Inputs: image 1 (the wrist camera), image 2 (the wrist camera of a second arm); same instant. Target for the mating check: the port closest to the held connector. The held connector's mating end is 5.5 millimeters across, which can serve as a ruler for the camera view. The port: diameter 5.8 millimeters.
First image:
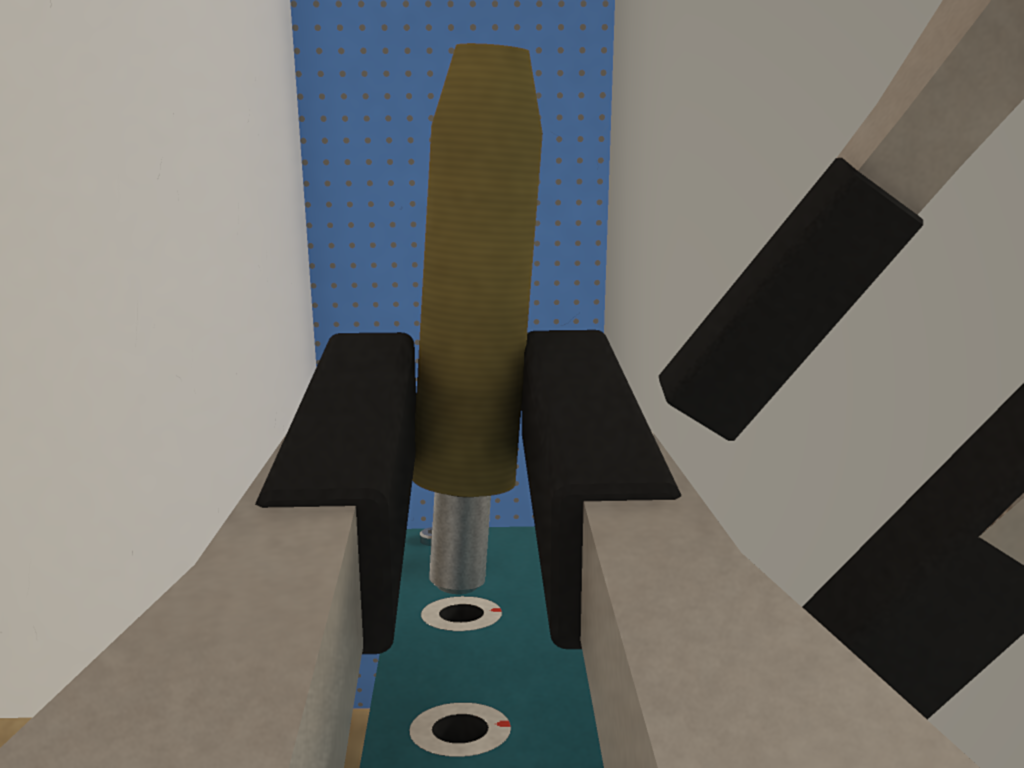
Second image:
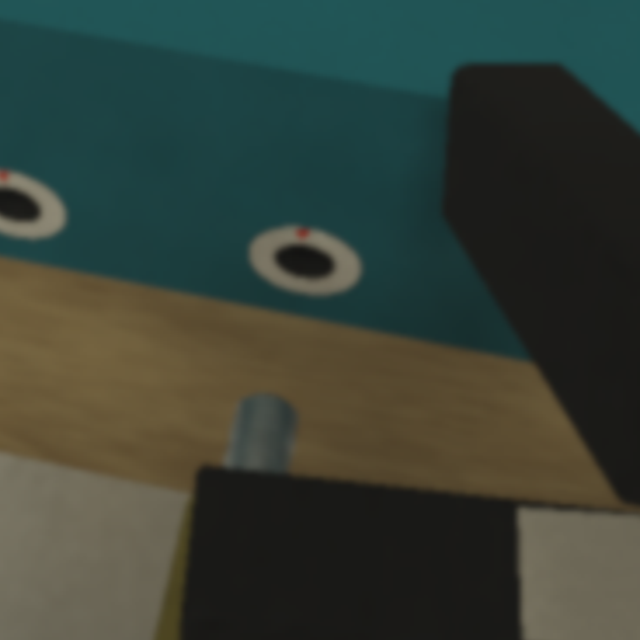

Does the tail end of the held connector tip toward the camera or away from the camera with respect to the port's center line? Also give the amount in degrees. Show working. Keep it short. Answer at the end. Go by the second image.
Leading end at (269, 405)
10 mm back along its center line: (248, 508)
If it were straight, that would be at (247, 513)
The difference has a component of 4.1 px toward the camera
At about 5.15 px/mm, that's 4.1 / 5.15 = 0.8 mm
Its tail end leans asin(0.8 / 10) = 5° that way, so its leading end points away from the camera
Final answer: toward, 5°
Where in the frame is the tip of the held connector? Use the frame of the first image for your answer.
(456, 586)
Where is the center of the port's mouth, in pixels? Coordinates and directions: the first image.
(460, 728)
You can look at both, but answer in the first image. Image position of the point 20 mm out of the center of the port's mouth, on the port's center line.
(456, 542)
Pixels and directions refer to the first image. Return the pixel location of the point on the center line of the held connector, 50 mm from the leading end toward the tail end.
(491, 60)
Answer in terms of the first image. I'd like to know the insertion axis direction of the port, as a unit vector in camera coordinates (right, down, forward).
[0.01, 0.98, 0.21]
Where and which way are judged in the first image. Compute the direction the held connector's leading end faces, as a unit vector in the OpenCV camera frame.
[-0.07, 0.97, 0.21]
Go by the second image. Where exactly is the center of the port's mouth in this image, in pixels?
(304, 261)
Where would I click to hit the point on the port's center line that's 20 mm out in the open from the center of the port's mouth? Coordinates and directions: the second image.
(265, 456)
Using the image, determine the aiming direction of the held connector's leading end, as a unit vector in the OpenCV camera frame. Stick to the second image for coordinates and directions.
[0.22, -0.72, 0.66]
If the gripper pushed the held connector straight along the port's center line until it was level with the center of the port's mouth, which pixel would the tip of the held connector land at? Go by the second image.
(298, 261)
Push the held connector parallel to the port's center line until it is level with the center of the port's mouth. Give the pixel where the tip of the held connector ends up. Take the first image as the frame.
(459, 725)
